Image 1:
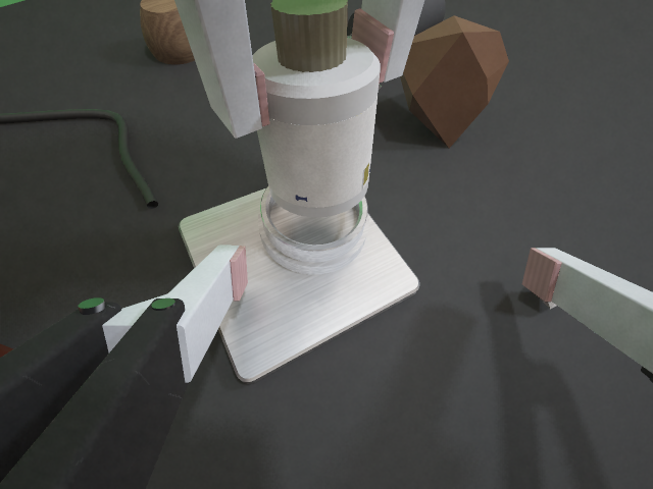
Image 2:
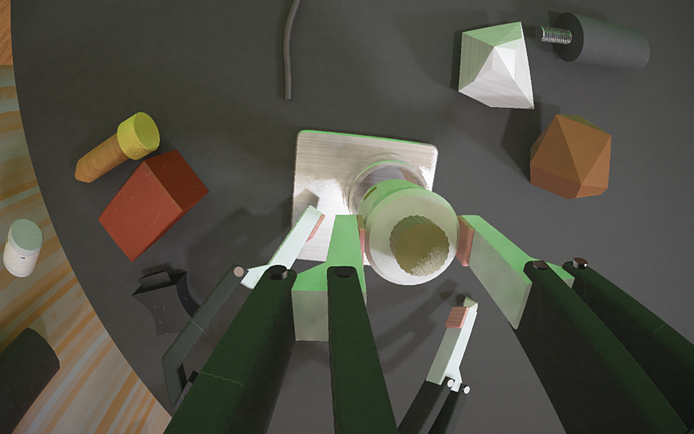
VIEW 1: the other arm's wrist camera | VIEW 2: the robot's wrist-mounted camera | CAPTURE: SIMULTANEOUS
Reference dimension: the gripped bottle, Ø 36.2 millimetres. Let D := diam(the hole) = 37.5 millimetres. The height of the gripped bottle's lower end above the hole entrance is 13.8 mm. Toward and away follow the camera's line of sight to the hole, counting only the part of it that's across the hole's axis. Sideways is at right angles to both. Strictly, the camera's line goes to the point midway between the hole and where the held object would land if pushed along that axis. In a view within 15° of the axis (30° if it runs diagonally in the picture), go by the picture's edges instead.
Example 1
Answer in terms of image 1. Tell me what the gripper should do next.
Tilt the gripped bottle's tail end 5° to the right and 7° toward the viewer, pivoting on its leading end. Shift the gripped bottle 1.3 mm to the left and 2.1 mm away from the viewer. Then guide it straight in.
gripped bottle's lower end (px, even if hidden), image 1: [318, 185]
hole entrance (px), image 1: [314, 204]
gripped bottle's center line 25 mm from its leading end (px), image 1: [315, 124]
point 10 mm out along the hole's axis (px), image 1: [315, 188]
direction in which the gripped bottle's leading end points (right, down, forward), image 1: [0.02, 0.62, 0.78]
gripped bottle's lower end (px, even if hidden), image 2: [393, 215]
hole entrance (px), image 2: [390, 202]
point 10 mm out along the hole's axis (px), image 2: [393, 208]
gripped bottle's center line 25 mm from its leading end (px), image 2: [403, 227]
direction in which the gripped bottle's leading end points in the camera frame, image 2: [-0.03, -0.19, 0.98]
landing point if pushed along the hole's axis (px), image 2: [389, 206]
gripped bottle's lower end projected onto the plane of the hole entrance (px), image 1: [317, 208]
